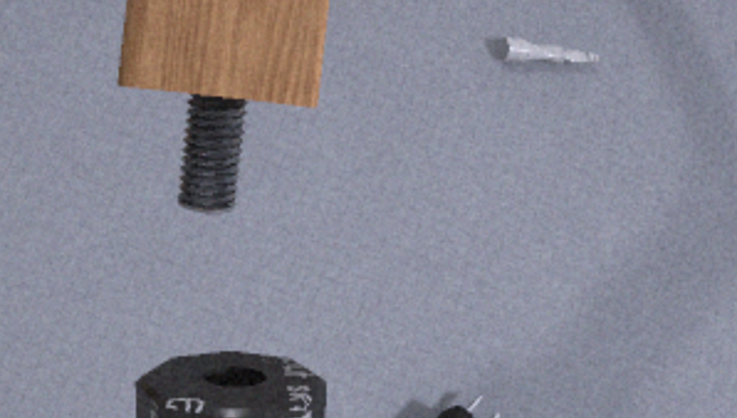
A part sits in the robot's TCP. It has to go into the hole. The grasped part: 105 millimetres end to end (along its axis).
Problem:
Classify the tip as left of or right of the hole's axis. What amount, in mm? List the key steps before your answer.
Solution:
Tip at (206, 205), hole at (234, 376)
Gap along the axis ≈ 27.8 mm
Pushed straight in, it lands at (205, 364)
Its miss has a component of 28.9 px left
Scale that way ≈ 5.85 px/mm
Offset = 28.9 / 5.85 = 4.9 mm
So: left, 4.9 mm
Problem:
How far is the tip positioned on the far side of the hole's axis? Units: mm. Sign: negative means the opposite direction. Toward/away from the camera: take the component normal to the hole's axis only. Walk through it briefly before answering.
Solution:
Tip at (206, 205), hole at (234, 376)
Gap along the axis ≈ 27.8 mm
Pushed straight in, it lands at (205, 364)
Its miss has a component of 12.2 px away from the camera
Scale that way ≈ 1.86 px/mm
Offset = 12.2 / 1.86 = 6.6 mm
So: 6.6
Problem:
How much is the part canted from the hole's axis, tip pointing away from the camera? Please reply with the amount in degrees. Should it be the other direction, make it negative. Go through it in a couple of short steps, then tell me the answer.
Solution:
If it were straight, the part would be seen about 82° from end-on
It's seen about 74° from end-on
Its rear end leans 82 - 74 = 8° toward the camera, so its tip points away from the camera
So: 8
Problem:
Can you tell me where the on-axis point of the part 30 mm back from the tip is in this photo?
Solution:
(225, 26)
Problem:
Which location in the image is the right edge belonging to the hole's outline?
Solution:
(266, 376)
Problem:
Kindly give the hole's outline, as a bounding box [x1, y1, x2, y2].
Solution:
[202, 366, 266, 387]
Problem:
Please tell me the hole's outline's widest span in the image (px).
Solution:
64 px
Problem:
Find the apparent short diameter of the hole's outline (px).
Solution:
21 px
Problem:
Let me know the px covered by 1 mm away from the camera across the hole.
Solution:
1.9
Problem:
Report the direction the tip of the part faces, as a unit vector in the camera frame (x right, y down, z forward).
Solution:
[-0.11, 0.92, 0.39]
